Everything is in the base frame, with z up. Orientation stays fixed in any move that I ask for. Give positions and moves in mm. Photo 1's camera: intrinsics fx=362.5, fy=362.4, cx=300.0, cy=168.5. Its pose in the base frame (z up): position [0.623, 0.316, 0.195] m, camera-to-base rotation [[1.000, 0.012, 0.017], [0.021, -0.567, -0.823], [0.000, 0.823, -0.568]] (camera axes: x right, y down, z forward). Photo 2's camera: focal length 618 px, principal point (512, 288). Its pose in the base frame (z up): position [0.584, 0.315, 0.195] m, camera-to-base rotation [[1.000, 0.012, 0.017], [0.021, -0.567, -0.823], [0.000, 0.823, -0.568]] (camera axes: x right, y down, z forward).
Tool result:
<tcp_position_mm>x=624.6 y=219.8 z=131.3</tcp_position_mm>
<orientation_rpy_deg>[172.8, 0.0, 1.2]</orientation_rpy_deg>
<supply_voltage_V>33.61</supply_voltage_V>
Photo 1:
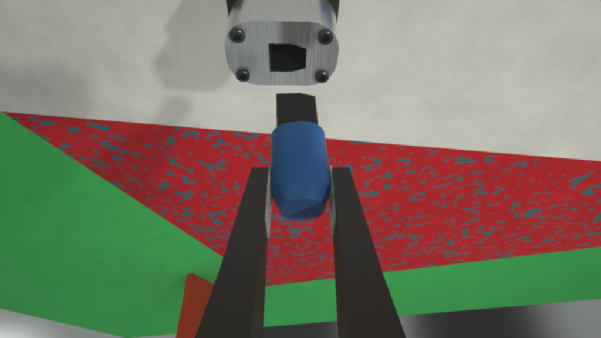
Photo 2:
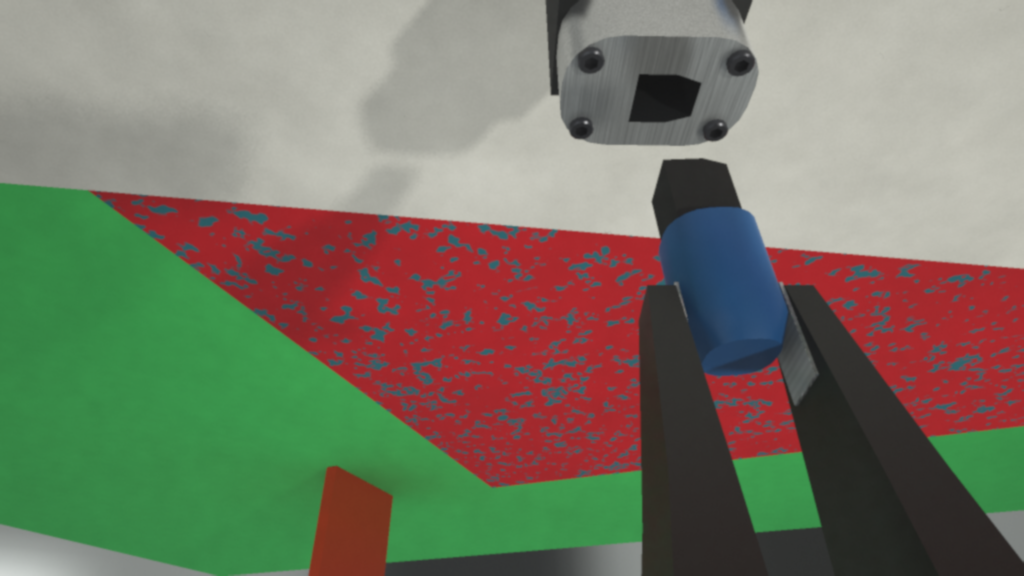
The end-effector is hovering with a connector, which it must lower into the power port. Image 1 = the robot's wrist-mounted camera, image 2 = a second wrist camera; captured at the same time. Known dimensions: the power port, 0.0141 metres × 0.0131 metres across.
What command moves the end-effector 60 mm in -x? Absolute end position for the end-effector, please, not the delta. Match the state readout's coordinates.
x=564.6 y=219.8 z=131.3
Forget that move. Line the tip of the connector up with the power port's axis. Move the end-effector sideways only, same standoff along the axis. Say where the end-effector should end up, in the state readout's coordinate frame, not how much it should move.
x=621.3 y=224.6 z=131.3
